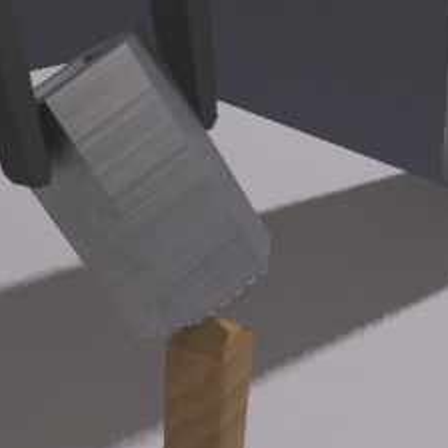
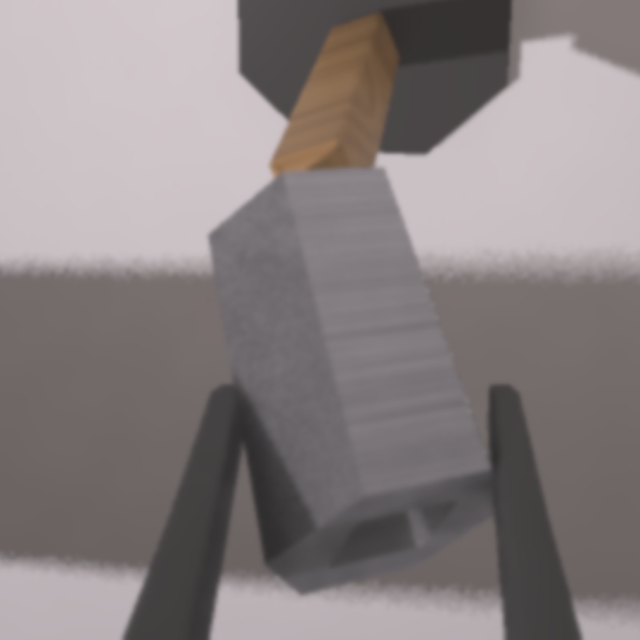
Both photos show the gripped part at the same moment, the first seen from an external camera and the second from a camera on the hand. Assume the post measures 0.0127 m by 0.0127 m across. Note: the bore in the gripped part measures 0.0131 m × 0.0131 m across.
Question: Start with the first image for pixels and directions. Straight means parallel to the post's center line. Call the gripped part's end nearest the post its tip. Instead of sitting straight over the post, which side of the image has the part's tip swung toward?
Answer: Right

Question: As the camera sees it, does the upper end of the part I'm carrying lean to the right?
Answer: No

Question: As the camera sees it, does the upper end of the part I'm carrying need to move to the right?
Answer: Yes

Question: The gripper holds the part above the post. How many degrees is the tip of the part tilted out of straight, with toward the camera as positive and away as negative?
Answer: +5.8°

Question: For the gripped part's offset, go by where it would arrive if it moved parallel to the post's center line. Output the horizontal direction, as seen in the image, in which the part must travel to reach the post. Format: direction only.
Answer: right

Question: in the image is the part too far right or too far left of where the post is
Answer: too far left

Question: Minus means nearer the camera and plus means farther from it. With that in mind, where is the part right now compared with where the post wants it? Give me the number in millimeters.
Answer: +0.7 mm
